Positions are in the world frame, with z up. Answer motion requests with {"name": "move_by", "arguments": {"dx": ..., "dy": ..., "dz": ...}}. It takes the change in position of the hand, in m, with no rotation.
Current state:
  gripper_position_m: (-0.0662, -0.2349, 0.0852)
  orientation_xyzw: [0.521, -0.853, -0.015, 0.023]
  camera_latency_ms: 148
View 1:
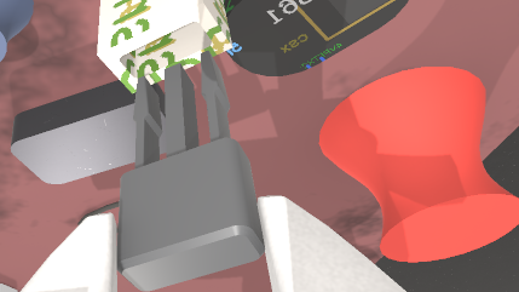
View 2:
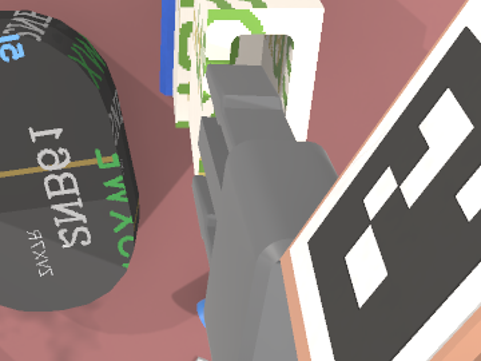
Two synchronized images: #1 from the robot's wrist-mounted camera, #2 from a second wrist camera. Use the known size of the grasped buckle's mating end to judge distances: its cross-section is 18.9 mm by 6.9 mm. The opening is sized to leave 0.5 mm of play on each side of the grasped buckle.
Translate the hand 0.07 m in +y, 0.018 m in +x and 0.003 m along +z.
{"name": "move_by", "arguments": {"dx": 0.0180, "dy": 0.0700, "dz": 0.0030}}
